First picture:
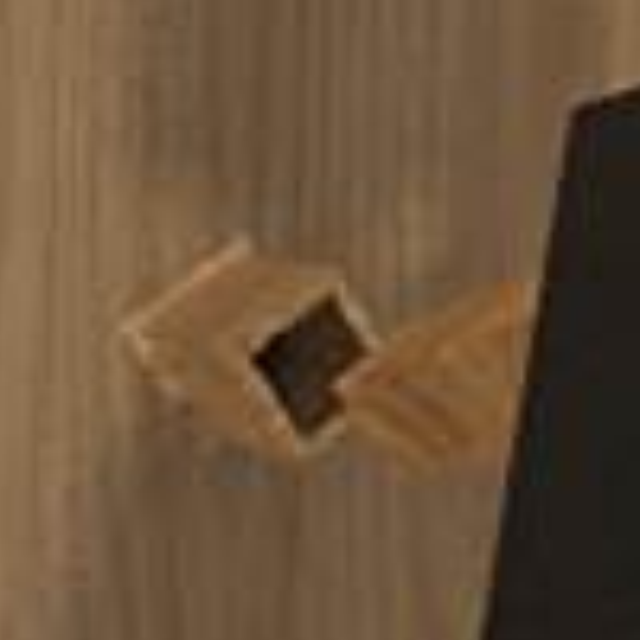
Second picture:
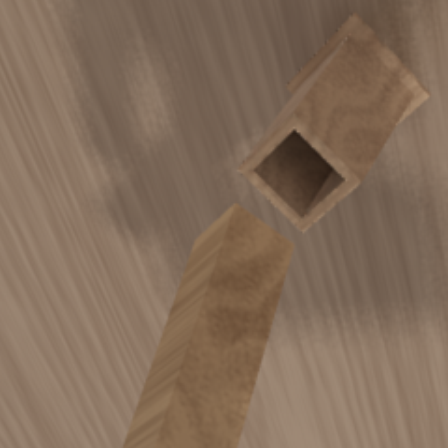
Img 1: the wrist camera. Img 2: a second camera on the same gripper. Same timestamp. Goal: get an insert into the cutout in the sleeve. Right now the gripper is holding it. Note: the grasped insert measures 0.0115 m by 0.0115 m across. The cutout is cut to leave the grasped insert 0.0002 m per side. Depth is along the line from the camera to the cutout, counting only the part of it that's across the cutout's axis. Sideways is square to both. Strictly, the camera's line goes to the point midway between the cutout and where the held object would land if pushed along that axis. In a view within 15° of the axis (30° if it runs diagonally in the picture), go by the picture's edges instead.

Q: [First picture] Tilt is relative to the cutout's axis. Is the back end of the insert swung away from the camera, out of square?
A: No

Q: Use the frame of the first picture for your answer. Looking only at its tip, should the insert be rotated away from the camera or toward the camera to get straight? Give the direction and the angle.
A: Toward the camera, 9.0°

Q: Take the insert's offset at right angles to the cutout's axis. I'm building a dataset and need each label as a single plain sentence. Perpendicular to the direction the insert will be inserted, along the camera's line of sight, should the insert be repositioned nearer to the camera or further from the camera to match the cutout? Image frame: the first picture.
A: It should be repositioned nearer to the camera.

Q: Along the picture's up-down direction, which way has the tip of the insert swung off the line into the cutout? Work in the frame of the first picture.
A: Downward

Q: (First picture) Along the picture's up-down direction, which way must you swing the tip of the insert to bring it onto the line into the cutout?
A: Upward

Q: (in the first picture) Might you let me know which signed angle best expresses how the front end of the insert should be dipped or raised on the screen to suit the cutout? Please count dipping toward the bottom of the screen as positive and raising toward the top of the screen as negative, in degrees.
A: -10.0°
